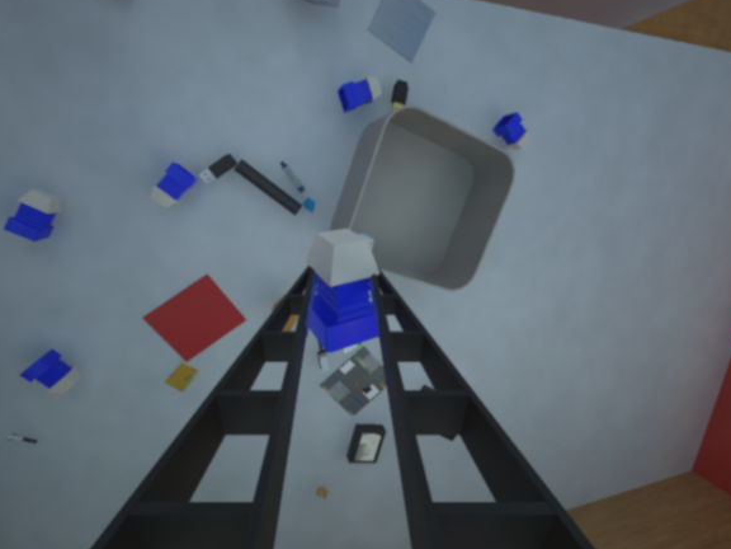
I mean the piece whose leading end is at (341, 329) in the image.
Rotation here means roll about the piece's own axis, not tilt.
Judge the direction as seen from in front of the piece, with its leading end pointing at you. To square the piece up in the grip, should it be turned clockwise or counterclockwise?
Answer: counterclockwise
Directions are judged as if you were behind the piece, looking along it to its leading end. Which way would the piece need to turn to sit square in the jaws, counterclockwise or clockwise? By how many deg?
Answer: clockwise, 28°
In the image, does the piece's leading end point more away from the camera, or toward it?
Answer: away
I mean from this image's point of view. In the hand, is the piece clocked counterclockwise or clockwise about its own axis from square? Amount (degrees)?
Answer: counterclockwise, 28°
